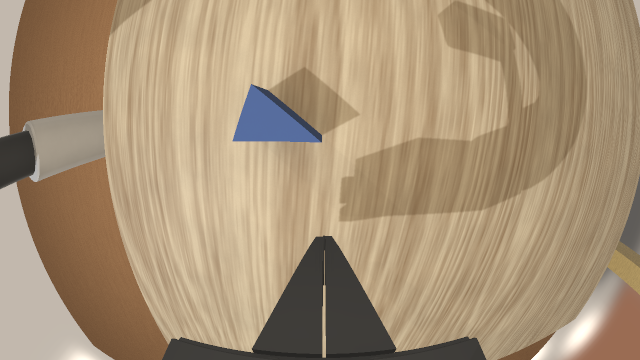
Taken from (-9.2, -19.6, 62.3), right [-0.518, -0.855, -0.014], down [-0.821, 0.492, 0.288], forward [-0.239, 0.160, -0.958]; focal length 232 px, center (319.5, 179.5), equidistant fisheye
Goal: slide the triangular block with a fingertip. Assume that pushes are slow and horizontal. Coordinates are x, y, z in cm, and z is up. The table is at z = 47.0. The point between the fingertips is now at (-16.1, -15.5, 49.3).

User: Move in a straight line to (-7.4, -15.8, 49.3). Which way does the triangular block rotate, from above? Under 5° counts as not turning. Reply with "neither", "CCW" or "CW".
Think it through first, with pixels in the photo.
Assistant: The push goes from (324, 241) to (251, 122).
In the photo, it goes mostly up.
The center of mass is at (274, 120).
The push's line passes left of the center of mass.
Pushing up, left of the center of mass, turns it clockwise.
Answer: CW
